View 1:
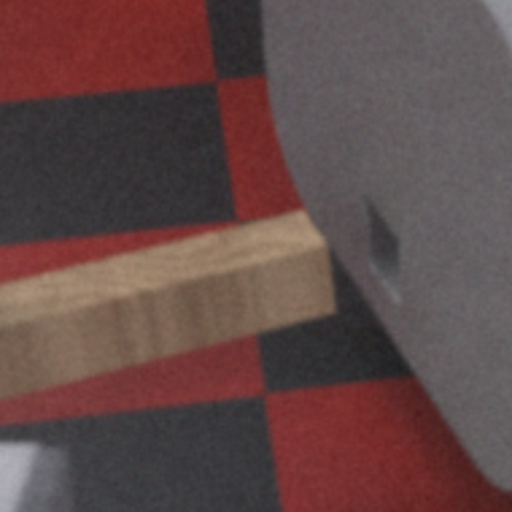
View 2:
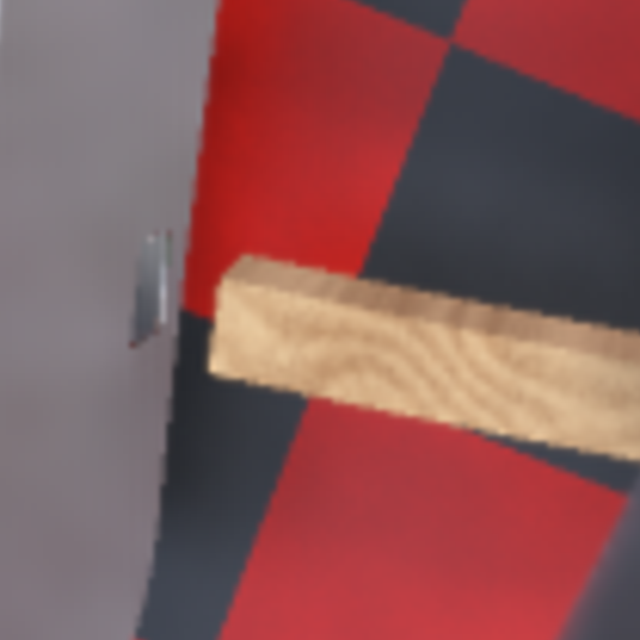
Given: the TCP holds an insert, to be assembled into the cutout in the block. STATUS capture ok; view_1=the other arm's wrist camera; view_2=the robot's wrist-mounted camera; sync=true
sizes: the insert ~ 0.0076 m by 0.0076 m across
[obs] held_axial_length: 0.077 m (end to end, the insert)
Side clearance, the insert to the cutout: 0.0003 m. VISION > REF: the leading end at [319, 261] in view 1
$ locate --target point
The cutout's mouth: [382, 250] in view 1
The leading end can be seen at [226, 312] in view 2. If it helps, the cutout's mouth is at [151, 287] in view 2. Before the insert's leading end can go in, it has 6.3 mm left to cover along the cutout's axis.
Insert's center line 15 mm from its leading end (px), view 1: [171, 298]
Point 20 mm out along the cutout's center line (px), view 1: [189, 302]
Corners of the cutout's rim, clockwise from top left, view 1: [365, 195], [397, 239], [399, 305], [367, 259]
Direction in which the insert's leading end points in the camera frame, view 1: [0.93, -0.24, 0.27]
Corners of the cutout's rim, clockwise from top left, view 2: [142, 241], [170, 232], [159, 330], [131, 345]
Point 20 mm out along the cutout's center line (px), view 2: [398, 329]
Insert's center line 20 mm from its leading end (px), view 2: [476, 364]
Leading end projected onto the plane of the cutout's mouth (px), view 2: [150, 299]
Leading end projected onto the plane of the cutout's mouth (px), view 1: [378, 244]
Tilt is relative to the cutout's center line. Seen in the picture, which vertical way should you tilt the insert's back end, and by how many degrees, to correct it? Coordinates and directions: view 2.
Up, 2.6°
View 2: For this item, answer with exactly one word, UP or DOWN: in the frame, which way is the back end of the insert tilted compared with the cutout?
DOWN
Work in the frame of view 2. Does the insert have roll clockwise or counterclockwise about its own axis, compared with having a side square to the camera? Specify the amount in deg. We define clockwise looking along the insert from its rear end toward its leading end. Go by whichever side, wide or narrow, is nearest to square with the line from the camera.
Hard to tell from this view: somewhere between 11.0° counterclockwise and 41.0° counterclockwise. I'd look again from closer, or from another side.
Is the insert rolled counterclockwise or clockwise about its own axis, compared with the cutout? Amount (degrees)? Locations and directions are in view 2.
7.8° counterclockwise
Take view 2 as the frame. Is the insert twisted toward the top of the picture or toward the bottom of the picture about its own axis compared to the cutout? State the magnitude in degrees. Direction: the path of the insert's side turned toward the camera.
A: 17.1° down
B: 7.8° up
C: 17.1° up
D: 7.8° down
D
